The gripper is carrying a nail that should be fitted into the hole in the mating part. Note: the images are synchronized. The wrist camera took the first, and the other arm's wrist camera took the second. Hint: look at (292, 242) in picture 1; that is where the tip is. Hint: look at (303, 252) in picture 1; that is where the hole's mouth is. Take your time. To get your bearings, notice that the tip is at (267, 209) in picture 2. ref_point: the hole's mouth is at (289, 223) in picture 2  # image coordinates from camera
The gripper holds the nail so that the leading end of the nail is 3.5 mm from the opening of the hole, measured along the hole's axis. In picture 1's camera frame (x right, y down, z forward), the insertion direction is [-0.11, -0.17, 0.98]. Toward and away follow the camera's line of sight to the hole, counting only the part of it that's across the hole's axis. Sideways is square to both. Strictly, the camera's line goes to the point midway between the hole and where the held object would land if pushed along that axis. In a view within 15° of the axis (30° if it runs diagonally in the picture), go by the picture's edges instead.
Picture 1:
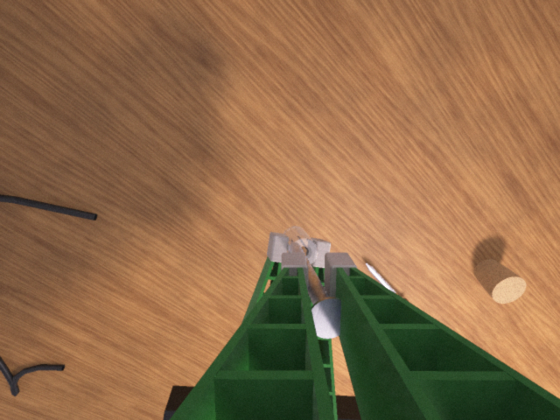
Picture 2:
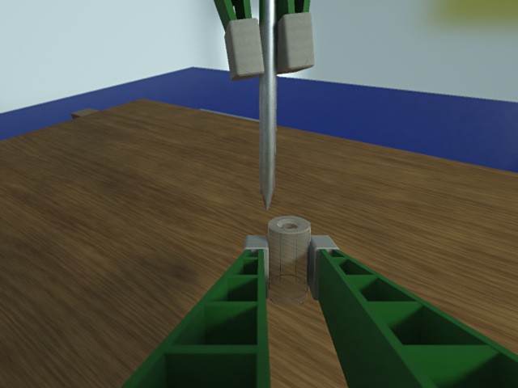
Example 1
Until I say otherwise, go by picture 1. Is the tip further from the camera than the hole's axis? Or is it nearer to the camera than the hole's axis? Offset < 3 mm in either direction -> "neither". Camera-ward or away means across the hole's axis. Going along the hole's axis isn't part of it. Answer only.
Nearer
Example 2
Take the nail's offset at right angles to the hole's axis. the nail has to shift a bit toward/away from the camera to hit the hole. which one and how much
away, 9 mm
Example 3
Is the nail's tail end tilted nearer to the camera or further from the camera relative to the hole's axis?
Further
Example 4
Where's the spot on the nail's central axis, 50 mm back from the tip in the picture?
(313, 285)
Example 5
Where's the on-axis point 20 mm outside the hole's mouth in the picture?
(311, 265)
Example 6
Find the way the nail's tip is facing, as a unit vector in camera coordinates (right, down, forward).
[-0.12, -0.21, 0.97]
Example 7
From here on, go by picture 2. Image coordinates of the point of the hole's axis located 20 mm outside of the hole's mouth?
(290, 170)
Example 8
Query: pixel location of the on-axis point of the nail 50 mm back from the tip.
(268, 65)
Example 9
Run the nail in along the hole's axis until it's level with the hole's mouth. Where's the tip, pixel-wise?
(267, 217)
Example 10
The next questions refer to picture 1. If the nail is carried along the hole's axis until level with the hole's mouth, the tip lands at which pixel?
(291, 240)
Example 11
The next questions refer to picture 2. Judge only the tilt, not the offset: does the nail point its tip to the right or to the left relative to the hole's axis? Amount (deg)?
Left, 1°
